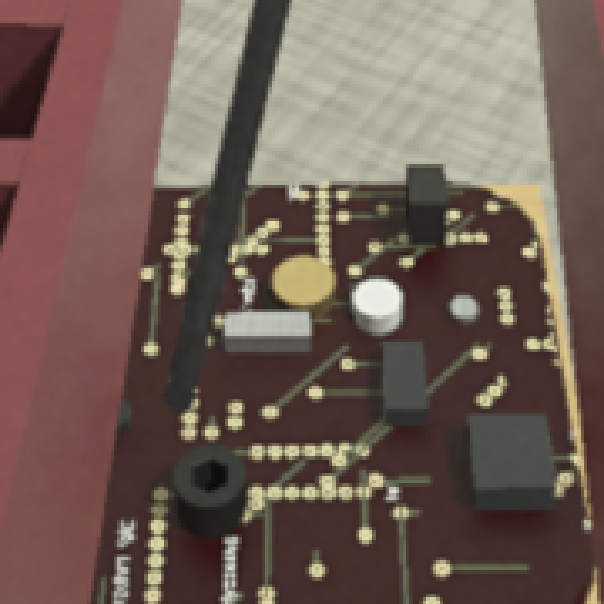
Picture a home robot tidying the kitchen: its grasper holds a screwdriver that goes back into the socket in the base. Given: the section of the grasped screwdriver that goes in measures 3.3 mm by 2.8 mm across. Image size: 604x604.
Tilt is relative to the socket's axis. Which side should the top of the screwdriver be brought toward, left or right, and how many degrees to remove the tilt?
Left, 14°
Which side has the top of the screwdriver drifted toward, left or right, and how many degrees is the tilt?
Right, 14°
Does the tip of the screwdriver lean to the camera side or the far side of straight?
It leans to the camera side, by 7°.
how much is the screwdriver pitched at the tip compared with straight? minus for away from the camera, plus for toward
+7°
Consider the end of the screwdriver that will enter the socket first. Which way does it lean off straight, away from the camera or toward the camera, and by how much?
Toward the camera, 7°
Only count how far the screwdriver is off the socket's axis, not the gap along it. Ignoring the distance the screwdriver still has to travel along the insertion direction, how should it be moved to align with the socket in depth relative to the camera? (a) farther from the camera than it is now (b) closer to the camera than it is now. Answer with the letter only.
b
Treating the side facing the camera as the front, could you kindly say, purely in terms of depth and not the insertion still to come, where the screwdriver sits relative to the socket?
Behind it
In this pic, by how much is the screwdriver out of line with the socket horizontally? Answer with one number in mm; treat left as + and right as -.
+3 mm
